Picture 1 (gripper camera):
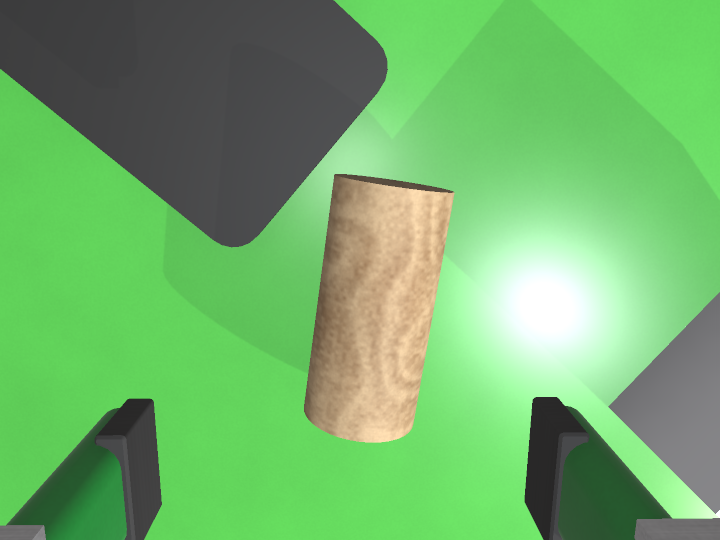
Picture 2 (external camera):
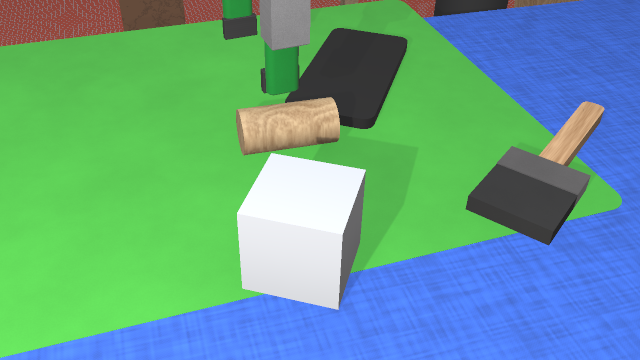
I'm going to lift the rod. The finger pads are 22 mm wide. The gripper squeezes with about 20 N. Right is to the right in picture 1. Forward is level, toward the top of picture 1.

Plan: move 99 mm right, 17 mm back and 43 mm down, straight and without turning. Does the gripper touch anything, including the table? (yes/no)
yes

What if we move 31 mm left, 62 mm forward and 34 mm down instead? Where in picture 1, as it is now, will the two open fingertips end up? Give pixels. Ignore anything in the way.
(54, 144) and (374, 146)

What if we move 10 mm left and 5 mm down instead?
(118, 441) and (475, 439)
